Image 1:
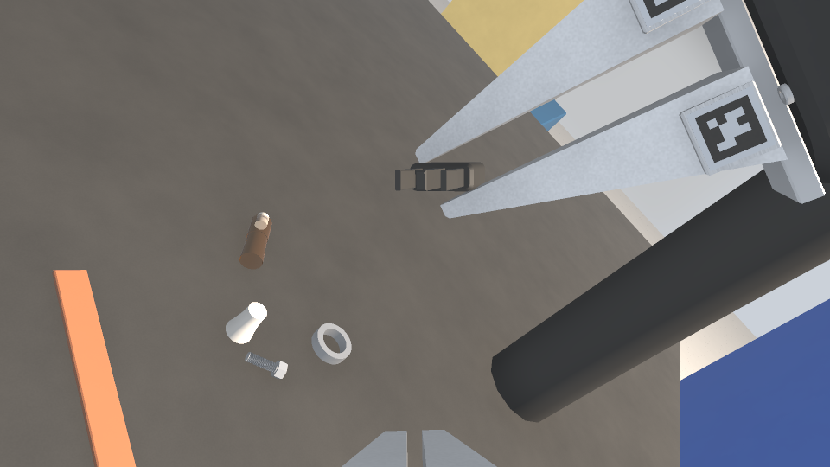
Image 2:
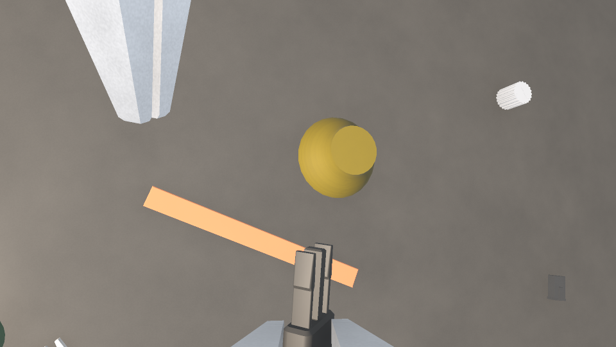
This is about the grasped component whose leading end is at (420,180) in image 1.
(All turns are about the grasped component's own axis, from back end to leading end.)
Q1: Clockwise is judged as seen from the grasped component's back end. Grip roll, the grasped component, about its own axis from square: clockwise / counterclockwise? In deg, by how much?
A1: counterclockwise, 25 degrees

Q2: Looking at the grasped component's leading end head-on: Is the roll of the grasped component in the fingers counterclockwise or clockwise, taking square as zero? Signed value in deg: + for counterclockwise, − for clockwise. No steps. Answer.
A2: -25
